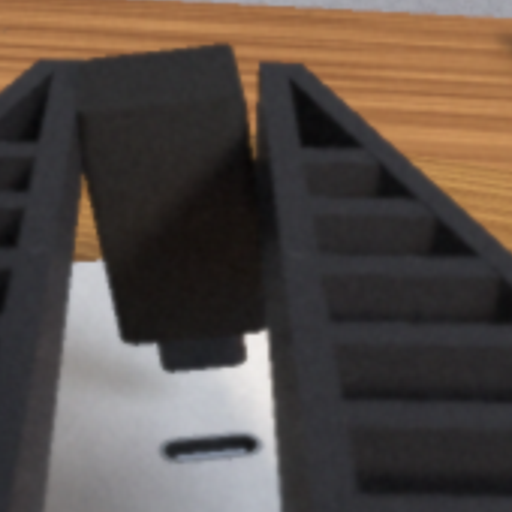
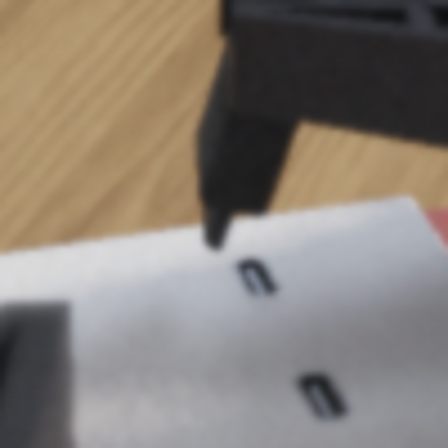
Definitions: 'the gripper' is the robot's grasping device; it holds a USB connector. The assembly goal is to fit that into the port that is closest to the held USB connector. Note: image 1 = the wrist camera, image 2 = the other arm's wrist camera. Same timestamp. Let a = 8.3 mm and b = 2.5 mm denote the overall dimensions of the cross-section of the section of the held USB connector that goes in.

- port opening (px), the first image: (211, 447)
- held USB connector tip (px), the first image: (204, 361)
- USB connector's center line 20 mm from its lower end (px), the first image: (177, 206)
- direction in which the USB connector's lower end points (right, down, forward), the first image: [0.12, 0.76, 0.64]
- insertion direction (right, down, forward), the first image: [-0.01, 0.92, 0.39]
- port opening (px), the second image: (256, 277)
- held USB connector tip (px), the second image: (211, 231)
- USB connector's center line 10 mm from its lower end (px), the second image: (237, 156)
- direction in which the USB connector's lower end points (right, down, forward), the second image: [-0.29, 0.74, 0.61]
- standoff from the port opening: 6 mm
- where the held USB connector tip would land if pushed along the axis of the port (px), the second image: (214, 282)
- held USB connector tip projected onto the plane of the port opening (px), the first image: (203, 419)

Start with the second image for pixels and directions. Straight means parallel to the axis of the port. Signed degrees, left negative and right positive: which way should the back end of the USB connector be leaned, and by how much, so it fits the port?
-18°

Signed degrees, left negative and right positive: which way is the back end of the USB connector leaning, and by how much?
+18°

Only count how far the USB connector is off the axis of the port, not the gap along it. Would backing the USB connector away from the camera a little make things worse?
No

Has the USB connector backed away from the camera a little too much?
No

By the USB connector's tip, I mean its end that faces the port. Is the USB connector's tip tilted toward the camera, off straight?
No.

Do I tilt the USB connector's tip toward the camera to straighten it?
Yes.

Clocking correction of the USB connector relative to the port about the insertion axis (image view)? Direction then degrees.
CCW 11 deg

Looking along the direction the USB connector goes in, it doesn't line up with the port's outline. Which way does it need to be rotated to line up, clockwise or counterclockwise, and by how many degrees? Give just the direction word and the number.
counterclockwise 11

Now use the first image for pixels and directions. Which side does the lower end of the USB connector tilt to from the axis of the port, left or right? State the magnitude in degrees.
7° right
